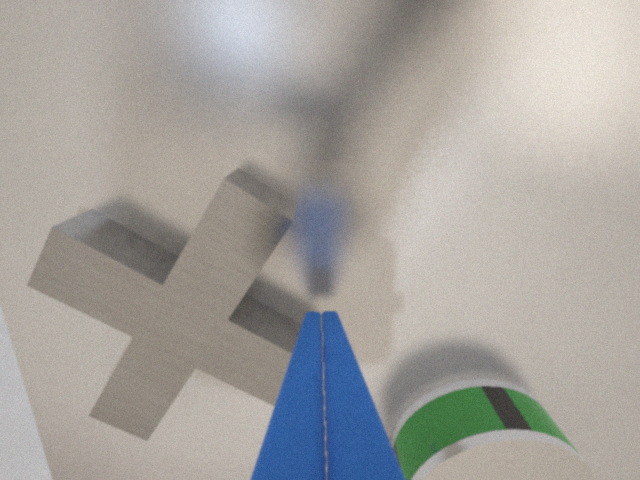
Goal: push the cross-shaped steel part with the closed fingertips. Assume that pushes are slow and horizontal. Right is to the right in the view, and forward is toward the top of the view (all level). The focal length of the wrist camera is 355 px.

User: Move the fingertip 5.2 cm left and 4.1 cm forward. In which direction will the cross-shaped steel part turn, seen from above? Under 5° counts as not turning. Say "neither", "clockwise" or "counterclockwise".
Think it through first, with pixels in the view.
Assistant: The push goes from (321, 327) to (180, 231).
In the view, it goes mostly left.
The center of mass is at (190, 312). Projected to the push's height, it's at (184, 321).
The push's line passes above the center of mass.
Pushing left, above the center of mass, turns it counterclockwise.
Answer: counterclockwise

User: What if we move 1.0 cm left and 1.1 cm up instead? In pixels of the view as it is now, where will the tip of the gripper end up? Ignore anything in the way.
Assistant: (296, 344)
